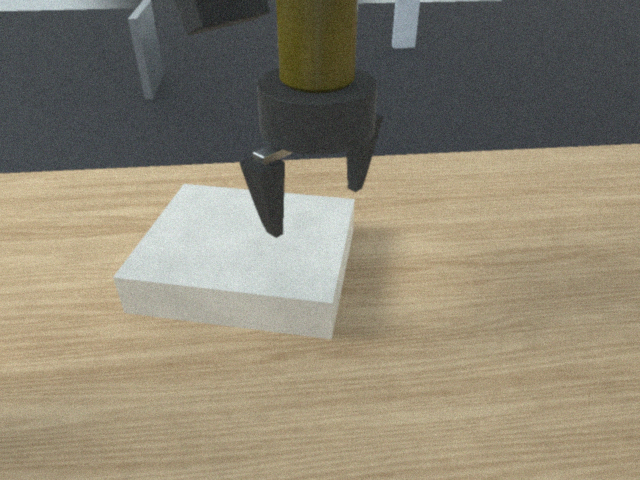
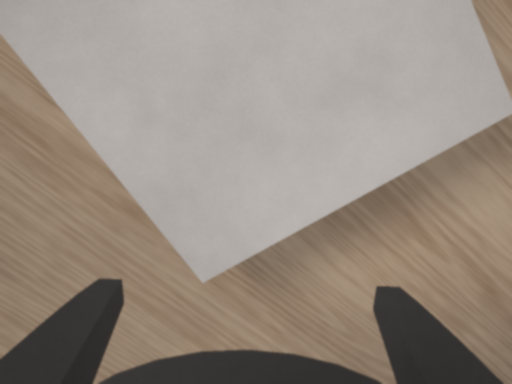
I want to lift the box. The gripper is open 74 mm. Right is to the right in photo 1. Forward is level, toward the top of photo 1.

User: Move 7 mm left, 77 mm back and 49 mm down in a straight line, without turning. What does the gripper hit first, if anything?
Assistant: Nothing
